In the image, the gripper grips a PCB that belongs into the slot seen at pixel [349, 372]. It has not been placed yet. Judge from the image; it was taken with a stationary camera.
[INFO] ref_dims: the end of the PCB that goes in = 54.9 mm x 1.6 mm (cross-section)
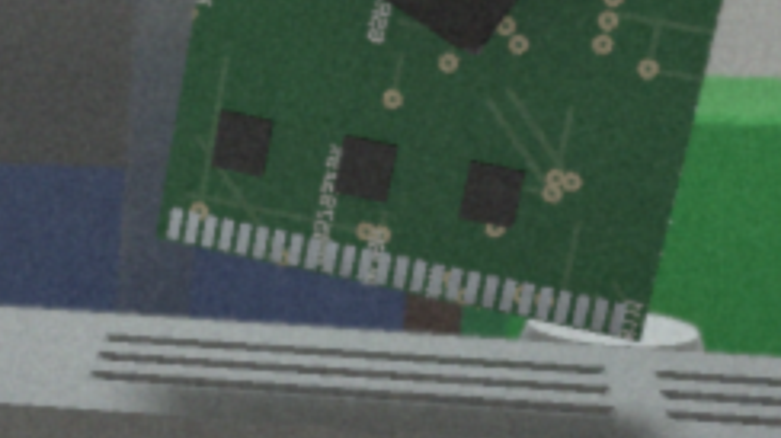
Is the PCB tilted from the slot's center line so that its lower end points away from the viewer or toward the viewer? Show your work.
If it were straight, the PCB would be seen about 78° from end-on
It's seen about 72° from end-on
Its rear end leans 78 - 72 = 6° toward the viewer, so its lower end points away from the viewer
Answer: away
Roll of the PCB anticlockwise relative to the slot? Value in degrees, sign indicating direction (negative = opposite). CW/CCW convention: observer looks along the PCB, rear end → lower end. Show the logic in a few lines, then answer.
Across its lower end, its midline runs from (163,238) to (633,339)
Matched to the slot, that would run from (157,248) to (634,328)
So it's rolled about 9° clockwise
Answer: -9
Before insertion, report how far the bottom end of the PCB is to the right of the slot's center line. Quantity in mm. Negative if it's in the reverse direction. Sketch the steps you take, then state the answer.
Lower end at (393,287), slot at (349,372)
Gap along the axis ≈ 10.0 mm
Pushed straight in, it lands at (385,373)
Its miss has a component of 36.1 px to the right
Scale that way ≈ 9.01 px/mm
Offset = 36.1 / 9.01 = 4.0 mm
Answer: +4.0
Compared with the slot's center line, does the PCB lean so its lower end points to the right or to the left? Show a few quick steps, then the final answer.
Lower end at (393,287)
20 mm back along its center line: (428,117)
If it were straight, that would be at (408,111)
The difference has a component of 20.4 px to the right
At about 9.29 px/mm, that's 20.4 / 9.29 = 2.2 mm
Its rear end leans asin(2.2 / 20) = 6° that way, so its lower end points to the left
Answer: left
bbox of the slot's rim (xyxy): [100, 352, 606, 393]
